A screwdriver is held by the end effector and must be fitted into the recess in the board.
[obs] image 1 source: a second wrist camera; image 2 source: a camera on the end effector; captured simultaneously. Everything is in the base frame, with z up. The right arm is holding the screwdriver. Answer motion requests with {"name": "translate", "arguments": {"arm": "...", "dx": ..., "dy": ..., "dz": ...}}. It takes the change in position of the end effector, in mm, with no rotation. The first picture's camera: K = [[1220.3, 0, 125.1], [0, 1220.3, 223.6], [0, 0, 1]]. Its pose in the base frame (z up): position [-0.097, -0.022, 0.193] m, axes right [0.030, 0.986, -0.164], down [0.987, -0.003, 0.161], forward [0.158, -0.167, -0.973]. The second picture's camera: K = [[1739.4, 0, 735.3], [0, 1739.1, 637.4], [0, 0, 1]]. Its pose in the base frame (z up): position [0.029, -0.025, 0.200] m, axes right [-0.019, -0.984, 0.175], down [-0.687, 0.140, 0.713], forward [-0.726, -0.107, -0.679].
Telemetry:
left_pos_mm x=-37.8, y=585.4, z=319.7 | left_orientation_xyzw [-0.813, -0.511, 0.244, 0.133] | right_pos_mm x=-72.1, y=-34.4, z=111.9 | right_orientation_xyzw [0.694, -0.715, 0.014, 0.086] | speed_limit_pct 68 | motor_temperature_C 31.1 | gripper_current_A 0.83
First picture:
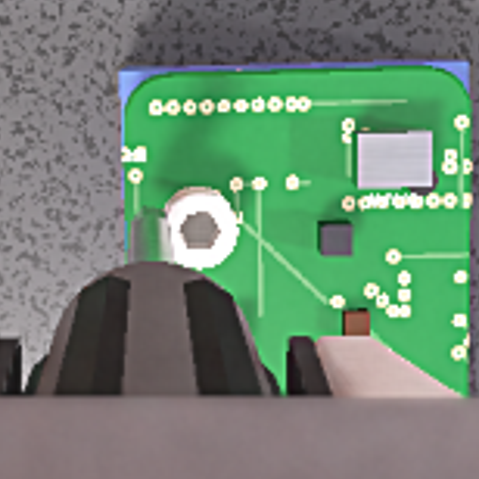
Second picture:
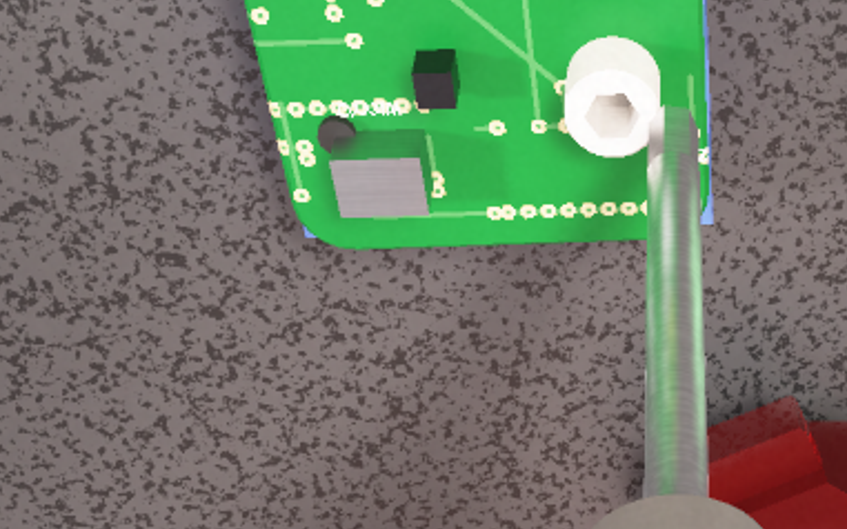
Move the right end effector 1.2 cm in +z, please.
{"name": "translate", "arguments": {"arm": "right", "dx": 0.0, "dy": 0.0, "dz": 12.0}}
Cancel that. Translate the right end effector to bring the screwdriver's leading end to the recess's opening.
{"name": "translate", "arguments": {"arm": "right", "dx": 1.2, "dy": 6.5, "dz": -1.1}}
